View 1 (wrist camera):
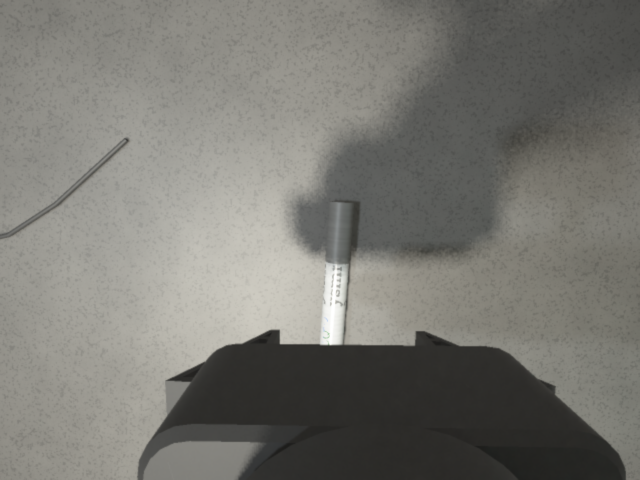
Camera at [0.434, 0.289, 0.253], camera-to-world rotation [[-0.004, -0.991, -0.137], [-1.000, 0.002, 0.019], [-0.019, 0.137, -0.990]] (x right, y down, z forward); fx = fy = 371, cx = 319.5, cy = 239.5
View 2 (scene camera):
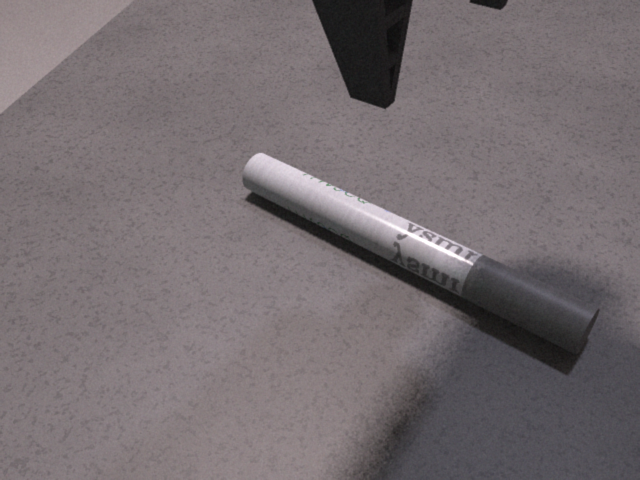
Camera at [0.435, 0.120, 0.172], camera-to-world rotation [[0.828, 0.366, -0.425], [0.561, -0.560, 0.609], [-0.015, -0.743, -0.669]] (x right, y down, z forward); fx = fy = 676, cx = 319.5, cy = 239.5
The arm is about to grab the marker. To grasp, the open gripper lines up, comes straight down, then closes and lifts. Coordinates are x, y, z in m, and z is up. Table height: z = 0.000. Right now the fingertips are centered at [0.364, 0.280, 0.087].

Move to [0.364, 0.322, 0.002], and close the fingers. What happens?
A finger hits the marker on the way in.
